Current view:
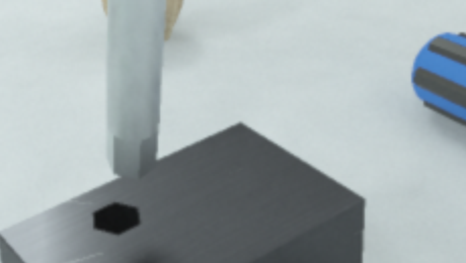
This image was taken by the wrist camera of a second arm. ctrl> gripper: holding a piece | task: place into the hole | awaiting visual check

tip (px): (131, 163)
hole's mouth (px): (116, 218)
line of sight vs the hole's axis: 52 degrees
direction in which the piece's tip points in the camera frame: [-0.01, 0.85, 0.53]
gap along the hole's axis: 11 mm
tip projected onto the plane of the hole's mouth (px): (135, 212)
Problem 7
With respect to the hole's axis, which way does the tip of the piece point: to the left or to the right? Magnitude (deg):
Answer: left, 5 degrees
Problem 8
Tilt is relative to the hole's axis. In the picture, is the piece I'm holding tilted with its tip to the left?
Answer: Yes
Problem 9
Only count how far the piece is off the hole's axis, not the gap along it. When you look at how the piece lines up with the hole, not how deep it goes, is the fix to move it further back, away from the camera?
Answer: No
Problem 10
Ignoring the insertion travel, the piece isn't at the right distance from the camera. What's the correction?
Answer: Bring it closer to the camera.
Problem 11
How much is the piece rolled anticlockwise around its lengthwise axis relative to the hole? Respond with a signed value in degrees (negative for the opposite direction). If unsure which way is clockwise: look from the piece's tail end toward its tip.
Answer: 12
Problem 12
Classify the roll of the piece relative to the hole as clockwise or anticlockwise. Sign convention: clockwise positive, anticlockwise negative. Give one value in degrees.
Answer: -12
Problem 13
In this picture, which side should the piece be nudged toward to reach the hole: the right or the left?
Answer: It should be nudged toward the left.
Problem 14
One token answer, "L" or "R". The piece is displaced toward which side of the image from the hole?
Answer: R
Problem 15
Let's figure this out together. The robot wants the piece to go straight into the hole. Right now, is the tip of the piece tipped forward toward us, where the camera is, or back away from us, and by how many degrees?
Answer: Back away from us, 9 degrees.
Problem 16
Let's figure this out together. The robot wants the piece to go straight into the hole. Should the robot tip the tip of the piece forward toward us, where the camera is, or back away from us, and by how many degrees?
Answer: Forward toward us, 9 degrees.
